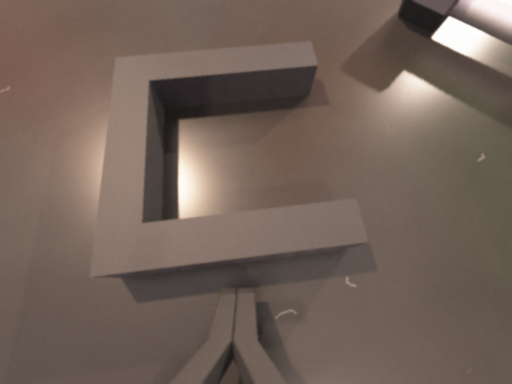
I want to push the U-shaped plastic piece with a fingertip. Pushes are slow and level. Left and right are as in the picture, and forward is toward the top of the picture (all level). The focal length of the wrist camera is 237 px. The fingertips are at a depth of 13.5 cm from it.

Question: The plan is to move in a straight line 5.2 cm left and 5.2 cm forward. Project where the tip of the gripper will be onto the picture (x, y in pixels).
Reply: (159, 210)

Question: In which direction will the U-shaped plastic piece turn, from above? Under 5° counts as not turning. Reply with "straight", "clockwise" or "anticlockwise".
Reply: clockwise
